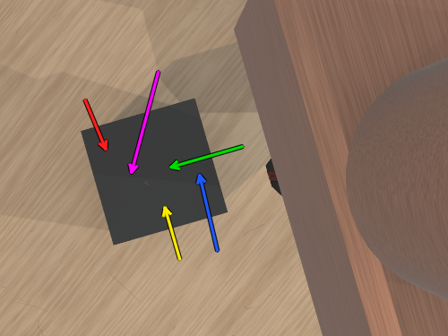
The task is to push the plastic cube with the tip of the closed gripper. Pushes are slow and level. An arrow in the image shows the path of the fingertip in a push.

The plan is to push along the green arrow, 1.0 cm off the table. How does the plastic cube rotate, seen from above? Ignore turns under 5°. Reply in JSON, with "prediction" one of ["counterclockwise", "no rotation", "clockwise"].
{"prediction": "no rotation"}
